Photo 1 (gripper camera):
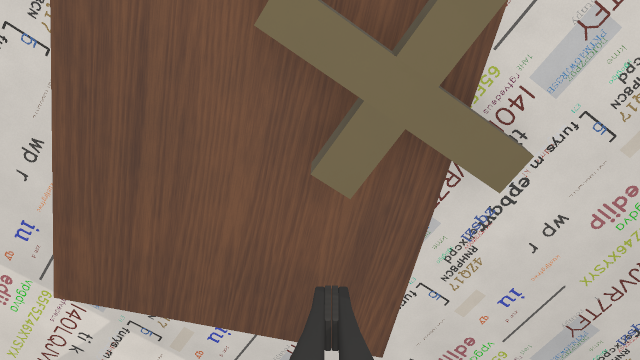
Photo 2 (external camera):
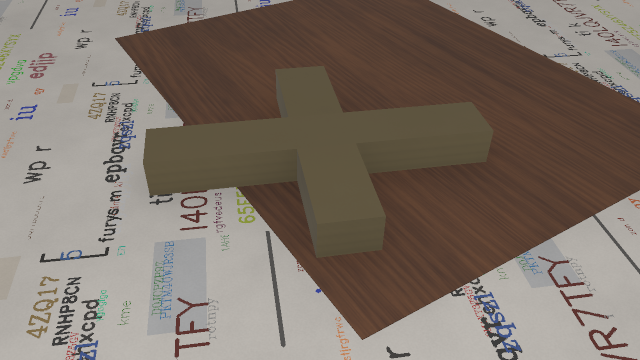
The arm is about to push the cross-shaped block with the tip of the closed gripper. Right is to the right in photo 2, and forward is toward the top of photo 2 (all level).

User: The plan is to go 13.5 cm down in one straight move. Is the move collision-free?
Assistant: Yes.
